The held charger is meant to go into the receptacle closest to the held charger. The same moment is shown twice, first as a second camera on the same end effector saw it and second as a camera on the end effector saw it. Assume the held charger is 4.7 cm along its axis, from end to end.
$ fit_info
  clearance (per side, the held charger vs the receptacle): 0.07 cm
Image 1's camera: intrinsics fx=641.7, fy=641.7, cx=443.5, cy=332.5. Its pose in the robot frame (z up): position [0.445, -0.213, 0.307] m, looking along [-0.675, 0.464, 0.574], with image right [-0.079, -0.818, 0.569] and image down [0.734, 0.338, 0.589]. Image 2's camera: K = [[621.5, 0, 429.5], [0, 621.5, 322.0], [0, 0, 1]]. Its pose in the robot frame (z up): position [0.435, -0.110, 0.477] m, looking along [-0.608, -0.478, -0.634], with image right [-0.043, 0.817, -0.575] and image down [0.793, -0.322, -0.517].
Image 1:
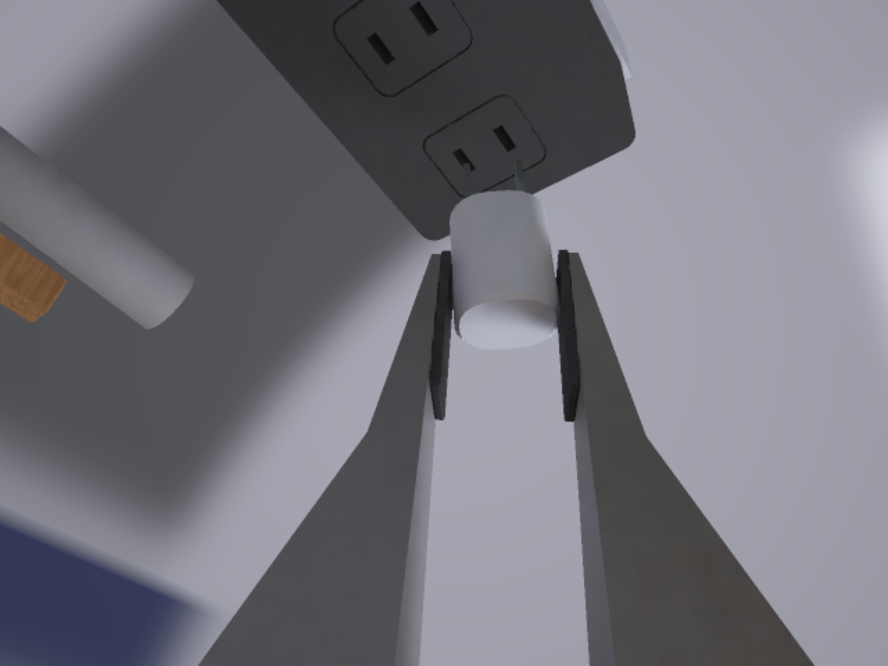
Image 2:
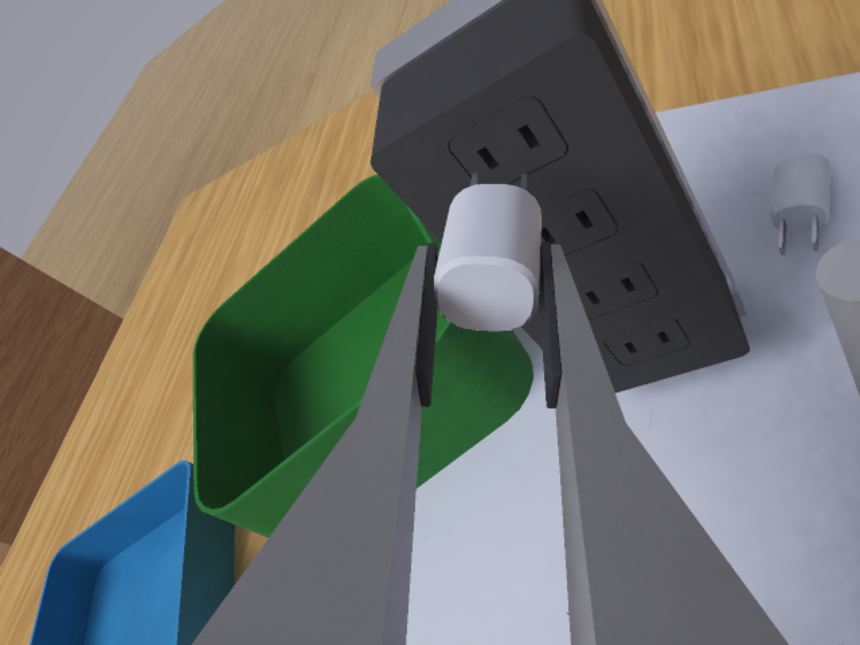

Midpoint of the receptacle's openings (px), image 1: (484, 150)
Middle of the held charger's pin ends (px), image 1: (492, 170)
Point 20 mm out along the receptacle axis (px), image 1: (480, 194)
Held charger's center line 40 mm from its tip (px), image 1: (504, 298)
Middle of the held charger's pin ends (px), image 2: (499, 183)
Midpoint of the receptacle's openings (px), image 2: (508, 147)
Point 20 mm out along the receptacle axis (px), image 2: (511, 196)
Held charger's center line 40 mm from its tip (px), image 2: (487, 278)
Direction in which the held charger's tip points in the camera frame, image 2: [0.15, -0.68, 0.72]
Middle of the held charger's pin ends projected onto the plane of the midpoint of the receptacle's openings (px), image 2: (498, 154)
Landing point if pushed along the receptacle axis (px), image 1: (494, 143)

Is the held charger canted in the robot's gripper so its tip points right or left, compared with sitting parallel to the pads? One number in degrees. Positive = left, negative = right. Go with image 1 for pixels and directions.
4

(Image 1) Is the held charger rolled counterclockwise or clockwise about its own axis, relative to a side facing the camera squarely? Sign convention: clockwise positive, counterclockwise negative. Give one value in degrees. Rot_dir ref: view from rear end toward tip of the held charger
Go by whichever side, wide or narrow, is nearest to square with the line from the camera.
4

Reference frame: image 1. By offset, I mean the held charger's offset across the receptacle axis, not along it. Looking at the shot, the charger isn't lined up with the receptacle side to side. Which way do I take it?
Left

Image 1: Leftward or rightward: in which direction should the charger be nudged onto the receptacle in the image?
Leftward

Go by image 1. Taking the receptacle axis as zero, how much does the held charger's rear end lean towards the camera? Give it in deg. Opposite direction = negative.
-9

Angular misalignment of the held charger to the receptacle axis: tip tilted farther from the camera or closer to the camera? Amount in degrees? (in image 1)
Closer, 9°

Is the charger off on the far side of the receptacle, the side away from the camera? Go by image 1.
No

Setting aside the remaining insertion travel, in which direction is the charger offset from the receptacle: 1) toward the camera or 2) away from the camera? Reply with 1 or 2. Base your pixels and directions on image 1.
1

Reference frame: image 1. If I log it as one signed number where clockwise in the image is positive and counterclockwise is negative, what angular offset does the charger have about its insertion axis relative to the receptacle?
31°

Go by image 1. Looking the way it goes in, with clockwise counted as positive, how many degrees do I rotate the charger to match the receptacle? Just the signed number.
-31
